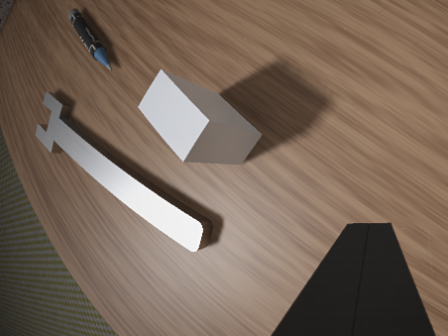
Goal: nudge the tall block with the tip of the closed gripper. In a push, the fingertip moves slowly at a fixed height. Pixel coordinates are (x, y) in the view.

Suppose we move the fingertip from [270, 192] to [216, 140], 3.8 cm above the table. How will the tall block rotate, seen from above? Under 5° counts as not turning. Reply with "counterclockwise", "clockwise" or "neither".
neither
